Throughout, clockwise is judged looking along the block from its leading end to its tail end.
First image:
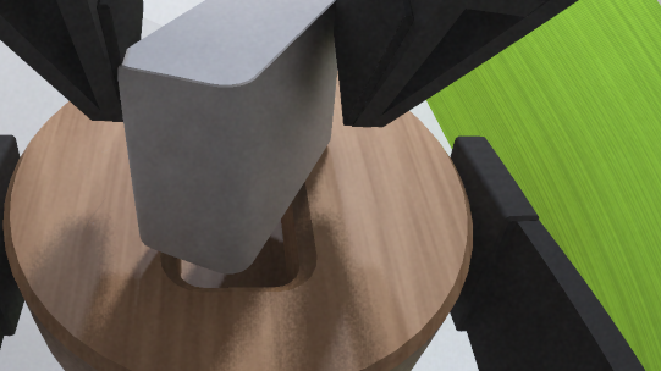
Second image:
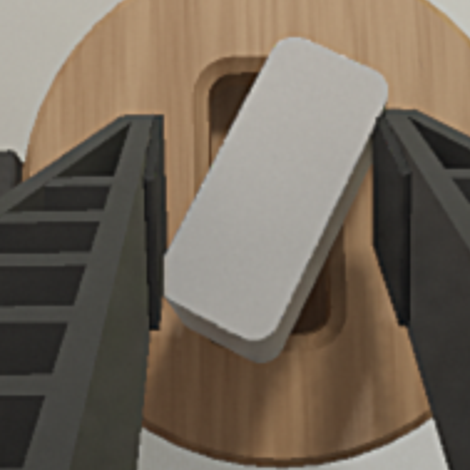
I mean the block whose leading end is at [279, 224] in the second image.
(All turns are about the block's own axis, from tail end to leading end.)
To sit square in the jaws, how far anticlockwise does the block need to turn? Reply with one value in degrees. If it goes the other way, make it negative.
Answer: -28.3
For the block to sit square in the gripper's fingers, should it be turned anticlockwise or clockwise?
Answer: Clockwise
